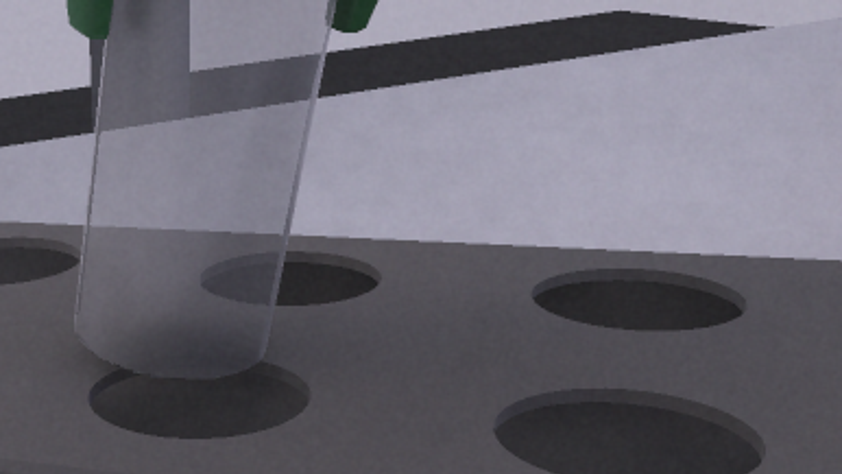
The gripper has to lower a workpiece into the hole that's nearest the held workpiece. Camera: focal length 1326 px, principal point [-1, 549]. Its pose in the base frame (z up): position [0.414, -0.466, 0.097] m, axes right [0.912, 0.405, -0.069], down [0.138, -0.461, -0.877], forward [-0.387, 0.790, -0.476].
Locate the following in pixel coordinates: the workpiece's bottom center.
[168, 339]
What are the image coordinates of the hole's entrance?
[198, 394]
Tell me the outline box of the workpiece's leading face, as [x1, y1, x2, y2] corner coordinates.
[82, 303, 254, 380]
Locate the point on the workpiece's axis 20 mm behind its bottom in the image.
[189, 208]
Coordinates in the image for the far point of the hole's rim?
[197, 355]
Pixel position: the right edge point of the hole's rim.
[310, 391]
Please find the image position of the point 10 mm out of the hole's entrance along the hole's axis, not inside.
[198, 324]
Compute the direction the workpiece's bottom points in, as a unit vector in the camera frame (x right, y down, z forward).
[-0.07, 0.82, 0.57]
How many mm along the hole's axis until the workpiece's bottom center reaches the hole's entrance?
2 mm
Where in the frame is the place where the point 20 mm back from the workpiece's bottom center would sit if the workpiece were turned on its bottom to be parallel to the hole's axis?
[167, 203]
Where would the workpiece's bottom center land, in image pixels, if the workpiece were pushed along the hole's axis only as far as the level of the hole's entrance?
[168, 355]
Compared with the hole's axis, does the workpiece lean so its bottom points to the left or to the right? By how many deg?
Left, 9°
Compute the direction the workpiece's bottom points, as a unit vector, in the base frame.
[-0.17, 0.04, -0.98]
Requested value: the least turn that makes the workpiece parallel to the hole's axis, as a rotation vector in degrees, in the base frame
[-2, -10, 0]
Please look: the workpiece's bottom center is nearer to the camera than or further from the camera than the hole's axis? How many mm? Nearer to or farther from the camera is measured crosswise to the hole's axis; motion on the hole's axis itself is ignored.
Further, 15 mm
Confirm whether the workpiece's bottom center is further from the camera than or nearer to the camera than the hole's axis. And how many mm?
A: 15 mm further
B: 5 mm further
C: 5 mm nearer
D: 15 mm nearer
A
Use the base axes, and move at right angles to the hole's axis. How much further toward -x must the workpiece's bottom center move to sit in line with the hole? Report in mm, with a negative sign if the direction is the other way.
-8
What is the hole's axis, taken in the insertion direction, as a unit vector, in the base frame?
[0.00, 0.00, -1.00]
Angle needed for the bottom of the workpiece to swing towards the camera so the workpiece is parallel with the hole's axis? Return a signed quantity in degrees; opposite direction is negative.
5
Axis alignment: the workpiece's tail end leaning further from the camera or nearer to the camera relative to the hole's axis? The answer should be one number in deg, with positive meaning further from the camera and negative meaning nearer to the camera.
-5
